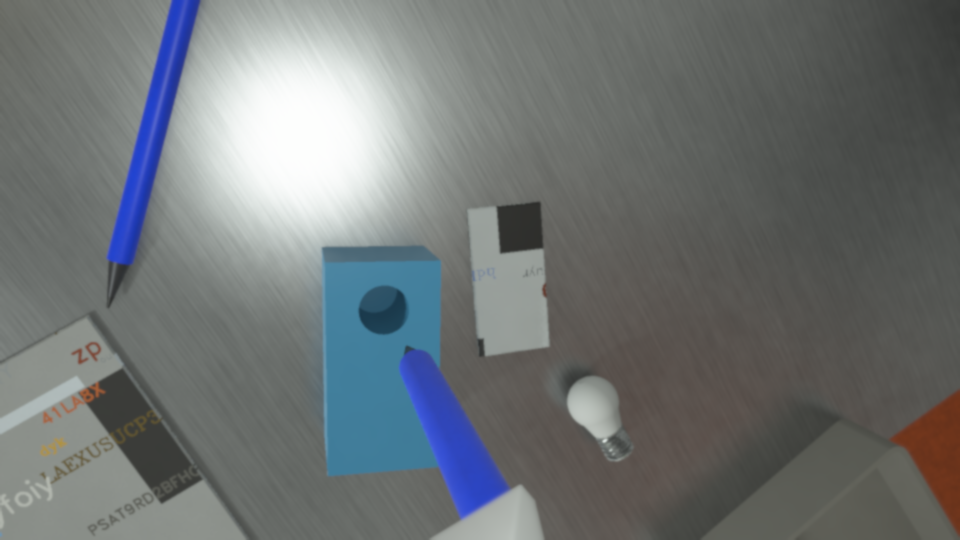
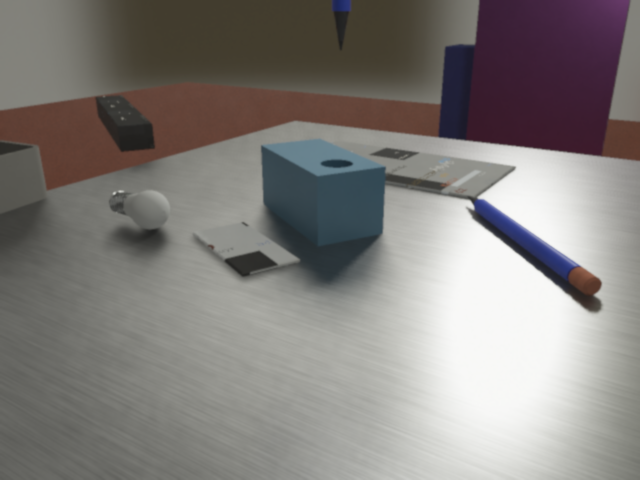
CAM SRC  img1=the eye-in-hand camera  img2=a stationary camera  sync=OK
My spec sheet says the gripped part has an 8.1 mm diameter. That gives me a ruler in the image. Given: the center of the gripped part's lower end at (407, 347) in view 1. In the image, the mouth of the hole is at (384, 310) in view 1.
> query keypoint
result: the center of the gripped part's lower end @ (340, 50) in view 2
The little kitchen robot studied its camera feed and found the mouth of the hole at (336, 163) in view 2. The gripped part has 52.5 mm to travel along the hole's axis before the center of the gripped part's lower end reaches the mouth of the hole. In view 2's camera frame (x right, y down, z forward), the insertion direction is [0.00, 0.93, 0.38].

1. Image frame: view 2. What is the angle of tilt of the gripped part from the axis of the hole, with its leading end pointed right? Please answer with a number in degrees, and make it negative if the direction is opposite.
0

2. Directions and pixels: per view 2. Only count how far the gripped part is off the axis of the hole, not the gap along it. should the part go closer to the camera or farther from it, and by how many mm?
farther from the camera, 2 mm
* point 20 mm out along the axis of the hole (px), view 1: (391, 325)
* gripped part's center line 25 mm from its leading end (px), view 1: (423, 378)
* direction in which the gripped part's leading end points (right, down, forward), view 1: [-0.23, -0.17, 0.96]
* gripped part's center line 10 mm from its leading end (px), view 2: (341, 26)
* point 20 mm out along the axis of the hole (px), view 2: (337, 122)
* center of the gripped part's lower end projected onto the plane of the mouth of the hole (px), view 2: (339, 164)
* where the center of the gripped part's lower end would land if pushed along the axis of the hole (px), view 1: (383, 301)
